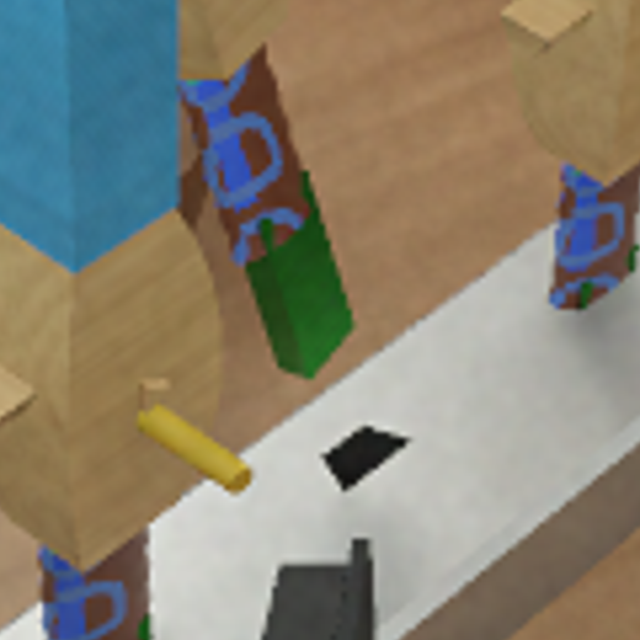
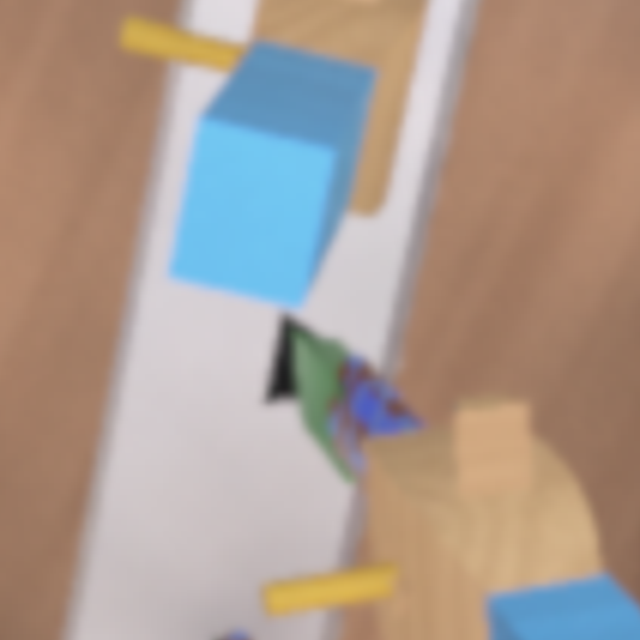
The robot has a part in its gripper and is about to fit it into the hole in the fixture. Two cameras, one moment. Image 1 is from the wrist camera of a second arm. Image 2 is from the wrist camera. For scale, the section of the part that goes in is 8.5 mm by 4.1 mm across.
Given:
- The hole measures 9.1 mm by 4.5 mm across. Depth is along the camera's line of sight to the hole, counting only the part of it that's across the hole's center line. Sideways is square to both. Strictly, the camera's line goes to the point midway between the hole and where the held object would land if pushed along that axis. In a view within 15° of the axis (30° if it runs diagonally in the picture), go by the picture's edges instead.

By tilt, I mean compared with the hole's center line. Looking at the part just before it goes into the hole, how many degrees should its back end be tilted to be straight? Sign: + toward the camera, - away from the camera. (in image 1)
+13°

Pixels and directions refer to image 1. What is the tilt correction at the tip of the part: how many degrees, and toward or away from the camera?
13° away from the camera

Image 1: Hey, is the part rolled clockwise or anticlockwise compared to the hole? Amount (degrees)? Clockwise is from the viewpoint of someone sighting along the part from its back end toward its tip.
16° anticlockwise

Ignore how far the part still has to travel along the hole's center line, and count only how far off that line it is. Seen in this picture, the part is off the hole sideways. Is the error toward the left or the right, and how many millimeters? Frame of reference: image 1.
Toward the left, 4.5 mm

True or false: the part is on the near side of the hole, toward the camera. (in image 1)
True

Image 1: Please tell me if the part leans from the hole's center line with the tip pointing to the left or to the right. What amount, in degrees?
17° right

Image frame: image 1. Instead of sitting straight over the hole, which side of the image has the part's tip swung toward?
Right
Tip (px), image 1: (312, 354)
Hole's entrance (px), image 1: (360, 453)
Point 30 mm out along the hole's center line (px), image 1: (374, 196)
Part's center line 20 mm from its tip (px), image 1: (248, 150)
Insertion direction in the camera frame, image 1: [-0.08, 0.68, 0.72]
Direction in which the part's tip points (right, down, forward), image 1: [0.23, 0.81, 0.54]
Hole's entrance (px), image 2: (296, 363)
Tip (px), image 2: (319, 371)
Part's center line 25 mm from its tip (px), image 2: (401, 472)
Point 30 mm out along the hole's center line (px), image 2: (251, 465)
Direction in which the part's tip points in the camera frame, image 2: [-0.34, -0.39, 0.85]
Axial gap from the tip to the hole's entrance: 12.8 mm
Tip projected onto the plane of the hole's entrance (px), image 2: (335, 332)
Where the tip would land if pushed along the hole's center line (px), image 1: (309, 458)
